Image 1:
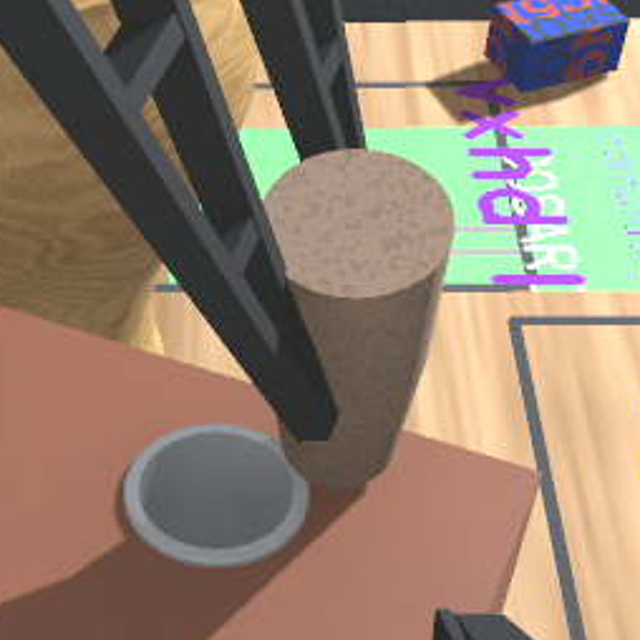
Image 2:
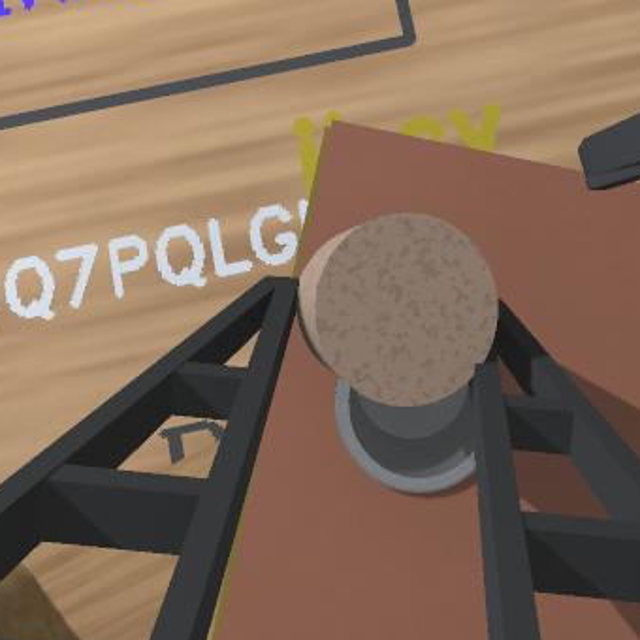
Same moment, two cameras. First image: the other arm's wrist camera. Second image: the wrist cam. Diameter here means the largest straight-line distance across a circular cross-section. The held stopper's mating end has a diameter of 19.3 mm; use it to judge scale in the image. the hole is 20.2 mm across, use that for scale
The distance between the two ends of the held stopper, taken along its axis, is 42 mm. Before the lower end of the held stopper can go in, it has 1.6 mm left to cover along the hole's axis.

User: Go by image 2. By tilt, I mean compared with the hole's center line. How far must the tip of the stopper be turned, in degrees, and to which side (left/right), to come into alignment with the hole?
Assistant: 11 degrees, right

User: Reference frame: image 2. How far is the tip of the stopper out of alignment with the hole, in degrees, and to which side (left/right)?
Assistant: 11 degrees, left

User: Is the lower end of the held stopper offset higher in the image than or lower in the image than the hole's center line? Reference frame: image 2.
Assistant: higher

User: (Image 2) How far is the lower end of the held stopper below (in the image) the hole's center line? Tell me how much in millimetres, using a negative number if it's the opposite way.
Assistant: -14.2
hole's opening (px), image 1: (215,488)
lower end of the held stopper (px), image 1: (338,439)
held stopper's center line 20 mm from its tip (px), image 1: (345,348)
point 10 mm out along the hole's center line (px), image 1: (216,435)
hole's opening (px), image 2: (419,402)
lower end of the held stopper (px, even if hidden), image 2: (346,300)
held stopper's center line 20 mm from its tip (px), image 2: (370,303)
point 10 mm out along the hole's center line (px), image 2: (421,410)
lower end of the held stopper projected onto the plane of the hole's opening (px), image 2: (346,299)
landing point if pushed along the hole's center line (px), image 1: (337,447)

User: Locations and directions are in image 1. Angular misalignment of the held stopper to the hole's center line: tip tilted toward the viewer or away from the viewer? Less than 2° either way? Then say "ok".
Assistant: away

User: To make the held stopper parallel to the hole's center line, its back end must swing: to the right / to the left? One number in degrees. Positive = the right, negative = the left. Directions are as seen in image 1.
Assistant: 2

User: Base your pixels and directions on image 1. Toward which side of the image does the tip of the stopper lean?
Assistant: Right
